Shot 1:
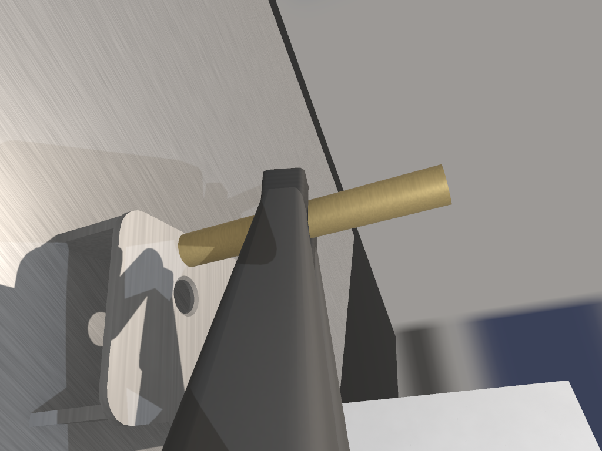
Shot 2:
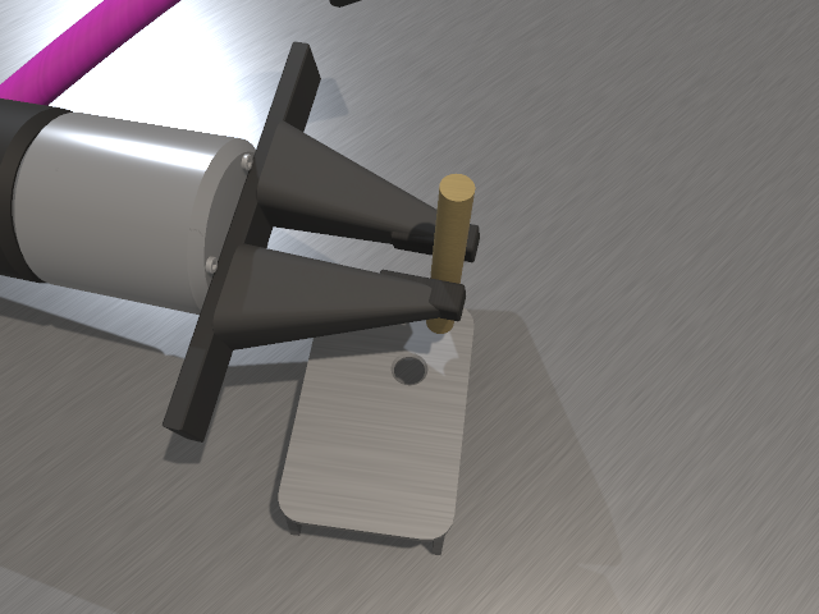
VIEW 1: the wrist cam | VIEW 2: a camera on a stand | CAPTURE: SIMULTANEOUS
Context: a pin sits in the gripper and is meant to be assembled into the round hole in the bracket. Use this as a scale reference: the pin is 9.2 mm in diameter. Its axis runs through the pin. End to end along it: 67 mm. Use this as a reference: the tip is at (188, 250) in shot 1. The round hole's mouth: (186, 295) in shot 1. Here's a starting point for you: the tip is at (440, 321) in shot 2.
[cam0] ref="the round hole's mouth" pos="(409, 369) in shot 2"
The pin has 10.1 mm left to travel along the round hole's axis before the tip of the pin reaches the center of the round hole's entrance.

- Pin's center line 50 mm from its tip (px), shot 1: (371, 203)
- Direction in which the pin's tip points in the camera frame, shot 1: [-0.93, 0.23, 0.30]
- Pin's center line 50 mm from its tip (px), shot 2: (452, 228)
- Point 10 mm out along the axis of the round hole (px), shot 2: (410, 354)
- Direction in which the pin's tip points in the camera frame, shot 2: [-0.03, 0.52, 0.85]
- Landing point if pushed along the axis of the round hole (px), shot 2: (438, 337)
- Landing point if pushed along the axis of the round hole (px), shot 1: (157, 258)

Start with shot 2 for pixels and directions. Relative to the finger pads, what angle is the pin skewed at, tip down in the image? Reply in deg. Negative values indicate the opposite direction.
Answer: 13

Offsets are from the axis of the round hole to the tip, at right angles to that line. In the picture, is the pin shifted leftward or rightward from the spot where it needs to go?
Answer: It's shifted rightward.

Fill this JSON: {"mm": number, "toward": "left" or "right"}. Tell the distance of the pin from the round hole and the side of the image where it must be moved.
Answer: {"mm": 8.7, "toward": "left"}

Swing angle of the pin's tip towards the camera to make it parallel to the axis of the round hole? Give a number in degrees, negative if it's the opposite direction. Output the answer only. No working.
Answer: 1

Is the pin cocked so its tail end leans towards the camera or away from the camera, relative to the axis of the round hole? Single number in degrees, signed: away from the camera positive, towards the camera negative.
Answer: -1

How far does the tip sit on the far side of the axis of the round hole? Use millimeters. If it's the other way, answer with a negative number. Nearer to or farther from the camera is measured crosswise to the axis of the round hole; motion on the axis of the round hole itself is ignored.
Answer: 12.8

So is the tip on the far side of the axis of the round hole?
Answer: Yes

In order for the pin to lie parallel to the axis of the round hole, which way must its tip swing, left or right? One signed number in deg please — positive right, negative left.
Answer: 1

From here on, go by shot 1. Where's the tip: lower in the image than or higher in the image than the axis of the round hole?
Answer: Higher

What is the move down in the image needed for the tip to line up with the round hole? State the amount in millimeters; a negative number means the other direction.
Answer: 12.3
